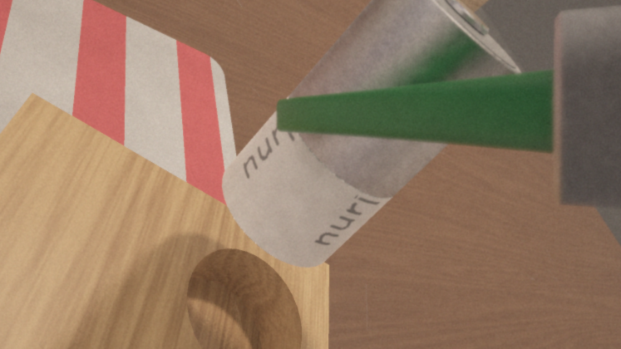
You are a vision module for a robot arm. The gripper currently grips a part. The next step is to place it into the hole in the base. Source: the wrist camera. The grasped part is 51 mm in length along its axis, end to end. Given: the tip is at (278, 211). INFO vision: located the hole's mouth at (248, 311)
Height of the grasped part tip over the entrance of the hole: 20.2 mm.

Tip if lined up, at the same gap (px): (313, 265)
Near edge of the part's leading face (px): (242, 233)
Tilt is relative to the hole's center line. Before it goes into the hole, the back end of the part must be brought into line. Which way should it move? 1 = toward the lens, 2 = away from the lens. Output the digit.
1
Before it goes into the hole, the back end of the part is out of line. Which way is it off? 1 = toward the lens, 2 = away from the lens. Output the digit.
2
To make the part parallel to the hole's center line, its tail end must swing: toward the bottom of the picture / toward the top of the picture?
Down
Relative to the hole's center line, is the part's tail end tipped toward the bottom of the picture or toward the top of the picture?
Up
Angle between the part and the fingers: 44 degrees
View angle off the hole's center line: 45 degrees
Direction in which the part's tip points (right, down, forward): [-0.64, 0.68, 0.35]
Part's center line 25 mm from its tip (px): (362, 123)
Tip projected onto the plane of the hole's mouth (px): (217, 261)
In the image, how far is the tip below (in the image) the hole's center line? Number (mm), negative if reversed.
-12.1
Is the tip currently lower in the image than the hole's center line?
No
